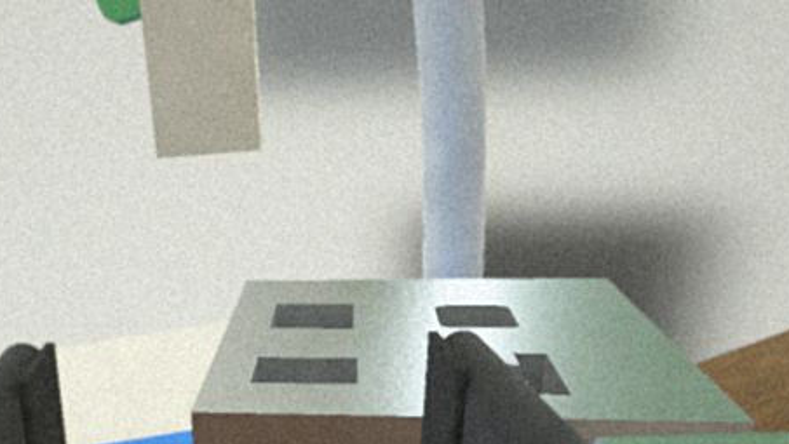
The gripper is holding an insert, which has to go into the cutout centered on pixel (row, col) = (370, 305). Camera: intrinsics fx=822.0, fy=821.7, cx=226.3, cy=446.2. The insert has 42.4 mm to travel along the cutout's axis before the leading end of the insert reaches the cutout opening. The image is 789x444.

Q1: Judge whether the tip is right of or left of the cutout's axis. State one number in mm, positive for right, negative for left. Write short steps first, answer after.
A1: Tip at (211, 150), cutout at (305, 370)
Gap along the axis ≈ 42.4 mm
Pushed straight in, it lands at (221, 370)
Its miss has a component of 83.9 px left
Scale that way ≈ 4.94 px/mm
Offset = 83.9 / 4.94 = 17.0 mm
=> -17.0
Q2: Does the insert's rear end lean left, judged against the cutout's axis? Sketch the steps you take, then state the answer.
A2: Tip at (211, 150)
20 mm back along its center line: (200, 26)
If it were straight, that would be at (205, 26)
The difference has a component of 4.6 px left
At about 5.88 px/mm, that's 4.6 / 5.88 = 0.8 mm
Its rear end leans asin(0.8 / 20) = 2° that way, so its tip points right
=> yes
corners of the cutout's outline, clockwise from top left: (257, 357), (357, 358), (357, 384), (250, 382)
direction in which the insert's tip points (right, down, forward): [0.08, 0.90, 0.44]
